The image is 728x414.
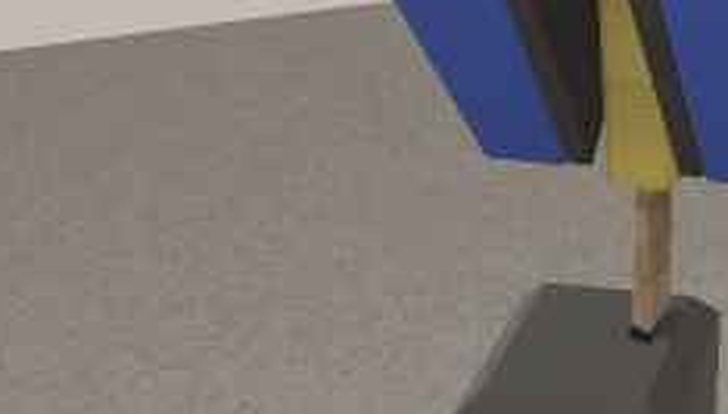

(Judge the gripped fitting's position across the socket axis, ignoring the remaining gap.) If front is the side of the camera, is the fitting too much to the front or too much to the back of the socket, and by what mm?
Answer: Too much to the back, 1.5 mm.
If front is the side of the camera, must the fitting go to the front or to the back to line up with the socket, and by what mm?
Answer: To the front, 1.5 mm.
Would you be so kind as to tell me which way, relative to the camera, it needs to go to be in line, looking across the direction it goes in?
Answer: Toward the camera
